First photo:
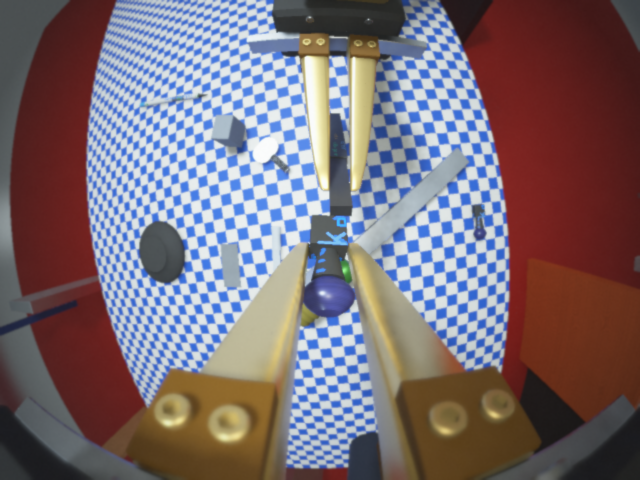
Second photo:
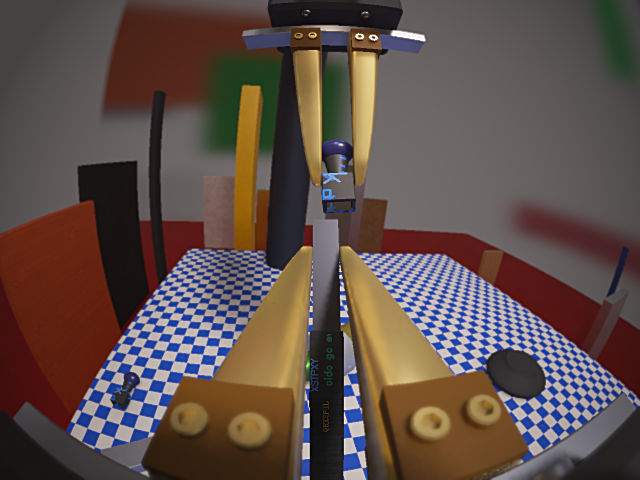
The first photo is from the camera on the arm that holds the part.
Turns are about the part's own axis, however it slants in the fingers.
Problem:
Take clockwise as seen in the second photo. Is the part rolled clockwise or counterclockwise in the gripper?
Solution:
counterclockwise
